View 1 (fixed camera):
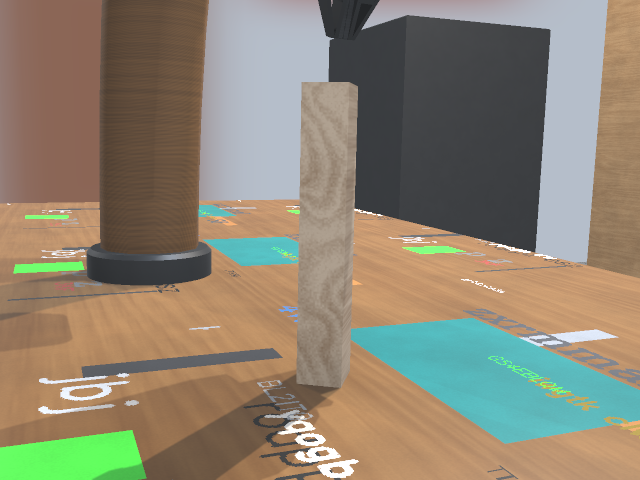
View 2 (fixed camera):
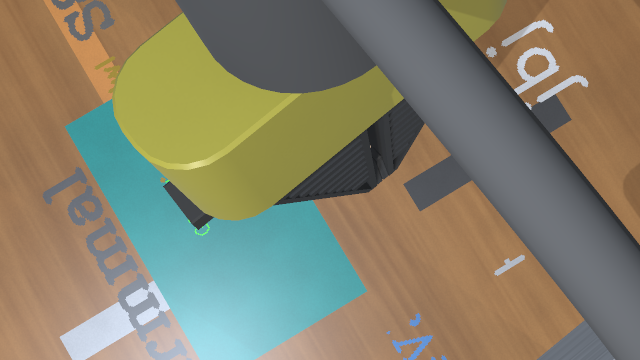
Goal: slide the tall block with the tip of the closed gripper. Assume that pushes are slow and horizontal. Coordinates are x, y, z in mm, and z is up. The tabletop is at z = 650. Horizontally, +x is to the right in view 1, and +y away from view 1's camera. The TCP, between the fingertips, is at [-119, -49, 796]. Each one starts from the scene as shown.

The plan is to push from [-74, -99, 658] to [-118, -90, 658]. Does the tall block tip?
No.

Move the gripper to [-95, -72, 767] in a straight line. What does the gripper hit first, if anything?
Nothing
